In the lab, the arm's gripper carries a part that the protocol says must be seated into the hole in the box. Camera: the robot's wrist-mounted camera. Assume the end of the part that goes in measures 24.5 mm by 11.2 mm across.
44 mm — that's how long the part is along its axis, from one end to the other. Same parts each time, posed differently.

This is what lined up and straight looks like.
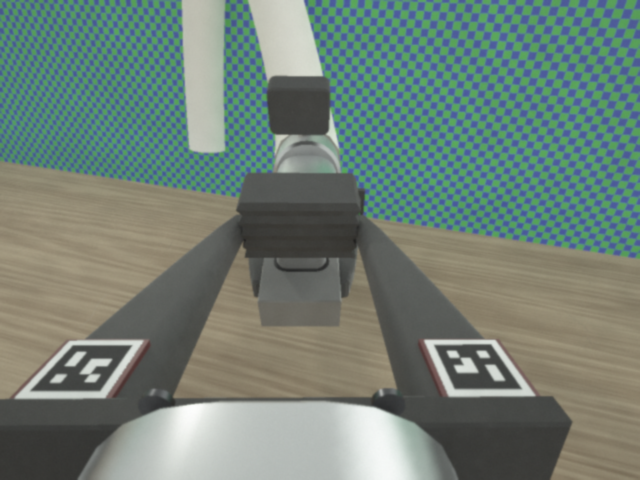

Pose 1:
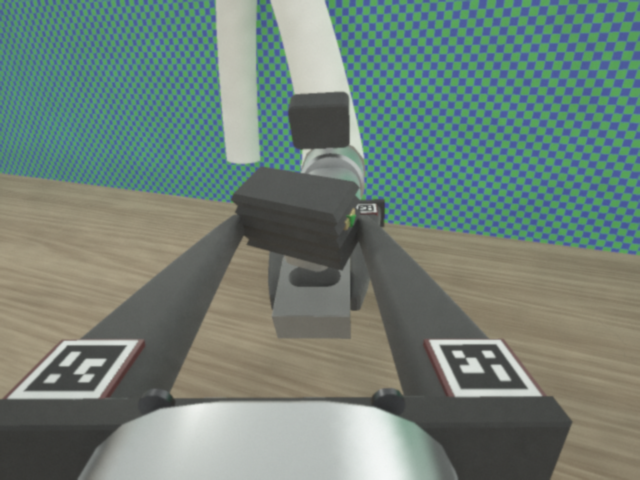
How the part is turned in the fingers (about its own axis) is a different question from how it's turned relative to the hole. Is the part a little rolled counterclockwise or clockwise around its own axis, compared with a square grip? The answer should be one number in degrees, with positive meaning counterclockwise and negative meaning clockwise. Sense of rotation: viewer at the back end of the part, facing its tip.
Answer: -25.8
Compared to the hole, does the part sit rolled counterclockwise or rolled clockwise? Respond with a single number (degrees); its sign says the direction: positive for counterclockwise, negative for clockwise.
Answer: -21.8
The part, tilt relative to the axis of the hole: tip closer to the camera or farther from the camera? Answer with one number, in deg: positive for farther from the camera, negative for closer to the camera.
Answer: +0.5
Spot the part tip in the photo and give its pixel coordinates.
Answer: (307, 260)
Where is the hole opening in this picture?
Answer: (314, 276)
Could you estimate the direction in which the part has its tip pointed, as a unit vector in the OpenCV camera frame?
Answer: [0.11, 0.73, 0.68]
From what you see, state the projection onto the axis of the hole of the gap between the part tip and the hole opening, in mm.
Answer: 13.8 mm

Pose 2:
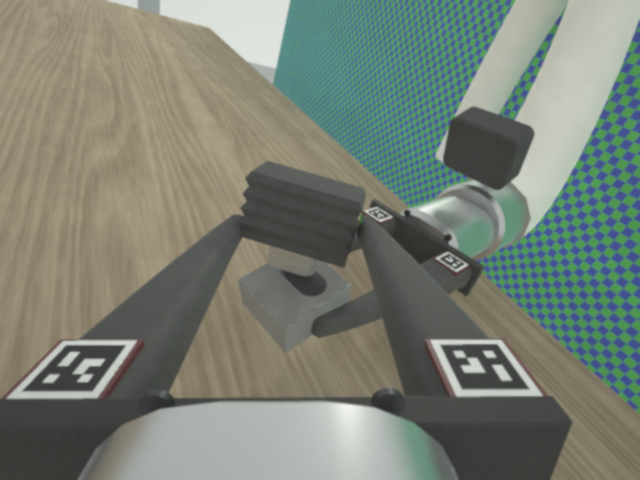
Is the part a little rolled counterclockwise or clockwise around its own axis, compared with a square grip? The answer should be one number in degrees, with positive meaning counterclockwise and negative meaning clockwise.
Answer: -11.4
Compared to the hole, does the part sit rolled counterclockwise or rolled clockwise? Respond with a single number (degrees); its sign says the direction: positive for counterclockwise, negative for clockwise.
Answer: +36.7
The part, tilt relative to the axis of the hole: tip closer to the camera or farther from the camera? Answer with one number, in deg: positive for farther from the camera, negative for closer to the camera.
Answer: -15.4
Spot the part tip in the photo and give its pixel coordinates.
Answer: (290, 266)
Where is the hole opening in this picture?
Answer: (302, 276)
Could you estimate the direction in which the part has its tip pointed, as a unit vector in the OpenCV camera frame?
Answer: [-0.23, 0.87, 0.43]
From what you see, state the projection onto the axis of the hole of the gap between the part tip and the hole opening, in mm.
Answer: 4.9 mm

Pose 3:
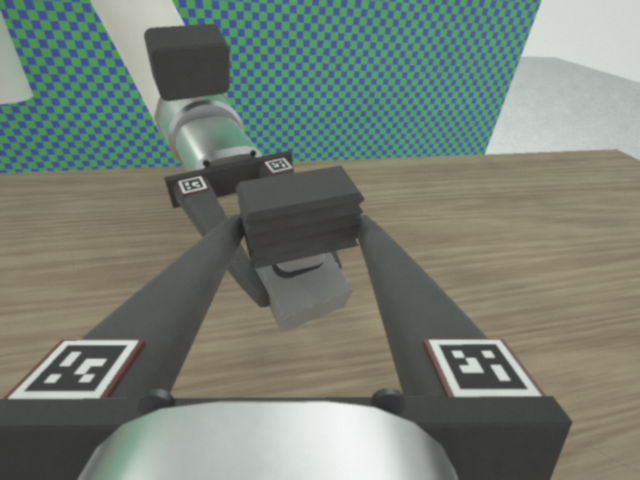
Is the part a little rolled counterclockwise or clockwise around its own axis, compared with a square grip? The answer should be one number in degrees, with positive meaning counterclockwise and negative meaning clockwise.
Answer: +17.8
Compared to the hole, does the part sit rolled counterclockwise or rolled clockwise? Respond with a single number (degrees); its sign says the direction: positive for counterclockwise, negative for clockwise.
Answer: -9.5
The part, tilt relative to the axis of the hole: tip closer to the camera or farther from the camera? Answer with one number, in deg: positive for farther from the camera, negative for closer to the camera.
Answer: -11.3
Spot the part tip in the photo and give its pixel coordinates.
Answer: (301, 260)
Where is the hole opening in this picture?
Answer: (298, 261)
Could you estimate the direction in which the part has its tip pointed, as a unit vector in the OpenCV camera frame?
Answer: [-0.02, 0.74, 0.67]
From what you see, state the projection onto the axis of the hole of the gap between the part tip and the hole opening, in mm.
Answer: 4.4 mm

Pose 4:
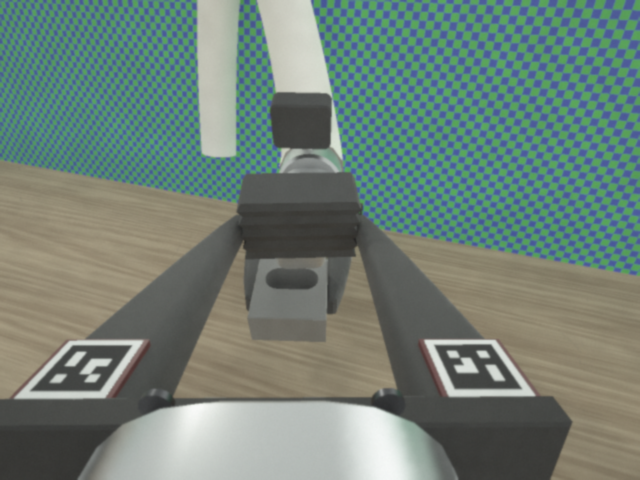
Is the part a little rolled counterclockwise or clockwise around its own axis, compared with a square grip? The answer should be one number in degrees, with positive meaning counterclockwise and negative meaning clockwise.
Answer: +2.1
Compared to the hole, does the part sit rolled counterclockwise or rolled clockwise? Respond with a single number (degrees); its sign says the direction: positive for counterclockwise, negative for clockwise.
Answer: +4.6
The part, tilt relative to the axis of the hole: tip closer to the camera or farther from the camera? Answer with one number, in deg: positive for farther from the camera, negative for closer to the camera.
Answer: 0.0
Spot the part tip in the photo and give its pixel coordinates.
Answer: (301, 260)
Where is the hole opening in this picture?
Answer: (291, 278)
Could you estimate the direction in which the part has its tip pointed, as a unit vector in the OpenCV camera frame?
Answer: [-0.02, 0.74, 0.67]
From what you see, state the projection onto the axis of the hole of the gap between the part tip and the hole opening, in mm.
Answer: 13.4 mm
